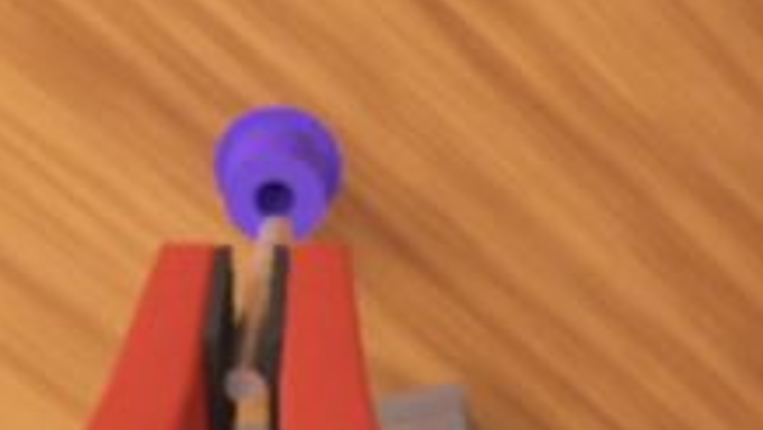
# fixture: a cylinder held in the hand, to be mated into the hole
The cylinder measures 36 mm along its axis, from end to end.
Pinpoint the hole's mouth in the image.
(274, 199)
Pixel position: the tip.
(276, 231)
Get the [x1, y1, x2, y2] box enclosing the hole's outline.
[253, 180, 295, 218]
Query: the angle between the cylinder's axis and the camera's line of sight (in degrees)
27
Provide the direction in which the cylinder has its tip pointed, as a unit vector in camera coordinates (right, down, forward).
[0.03, -0.49, 0.87]
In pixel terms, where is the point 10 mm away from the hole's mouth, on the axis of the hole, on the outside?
(270, 235)
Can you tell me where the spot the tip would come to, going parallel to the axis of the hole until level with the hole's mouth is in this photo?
(279, 200)
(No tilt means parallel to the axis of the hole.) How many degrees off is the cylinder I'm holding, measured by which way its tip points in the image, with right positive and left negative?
3°
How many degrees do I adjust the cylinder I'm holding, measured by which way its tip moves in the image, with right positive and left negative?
-3°
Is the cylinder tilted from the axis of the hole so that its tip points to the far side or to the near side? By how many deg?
1° to the far side
